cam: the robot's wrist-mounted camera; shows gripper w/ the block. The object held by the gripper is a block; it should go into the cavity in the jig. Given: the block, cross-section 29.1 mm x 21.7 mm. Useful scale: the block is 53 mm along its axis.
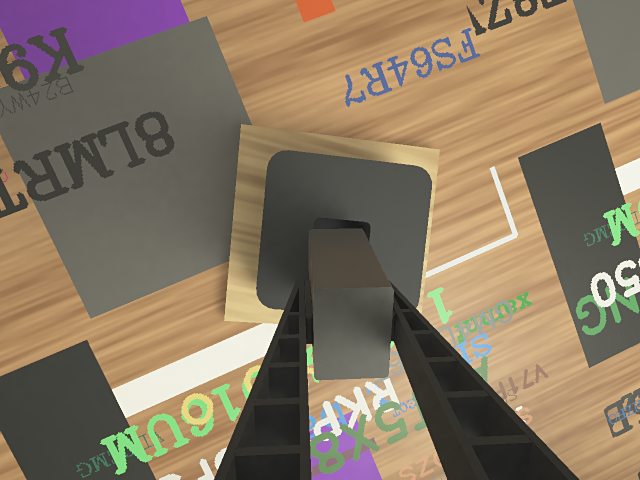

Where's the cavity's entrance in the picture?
[339, 257]
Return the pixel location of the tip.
[335, 263]
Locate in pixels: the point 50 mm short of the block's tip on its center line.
[351, 329]
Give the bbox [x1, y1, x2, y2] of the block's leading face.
[308, 228, 363, 296]
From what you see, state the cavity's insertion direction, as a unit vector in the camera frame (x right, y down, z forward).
[-0.14, -0.07, 0.99]
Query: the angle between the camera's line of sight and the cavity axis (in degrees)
12°
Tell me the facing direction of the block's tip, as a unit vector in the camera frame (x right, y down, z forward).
[-0.05, -0.32, 0.94]
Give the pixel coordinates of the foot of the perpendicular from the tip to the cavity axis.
[341, 258]
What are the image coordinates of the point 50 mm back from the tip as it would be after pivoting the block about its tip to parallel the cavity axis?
[367, 285]
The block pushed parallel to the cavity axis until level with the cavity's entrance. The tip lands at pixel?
[333, 261]
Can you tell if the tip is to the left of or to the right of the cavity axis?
left
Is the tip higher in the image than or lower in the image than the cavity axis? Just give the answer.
lower
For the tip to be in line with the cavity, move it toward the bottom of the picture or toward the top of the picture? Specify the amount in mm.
up, 2 mm
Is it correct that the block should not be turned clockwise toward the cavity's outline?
No
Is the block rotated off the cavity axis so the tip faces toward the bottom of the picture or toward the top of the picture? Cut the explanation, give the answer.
up
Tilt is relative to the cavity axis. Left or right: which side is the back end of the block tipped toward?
Left
